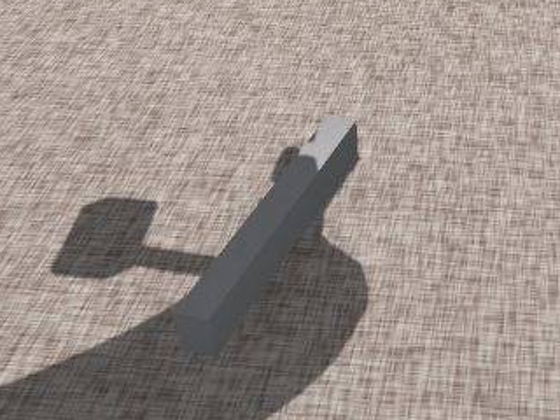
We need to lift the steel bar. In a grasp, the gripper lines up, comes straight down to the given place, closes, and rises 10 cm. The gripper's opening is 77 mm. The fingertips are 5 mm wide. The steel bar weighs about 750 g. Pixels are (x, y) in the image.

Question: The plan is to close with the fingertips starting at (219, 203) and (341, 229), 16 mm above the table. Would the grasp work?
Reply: Yes
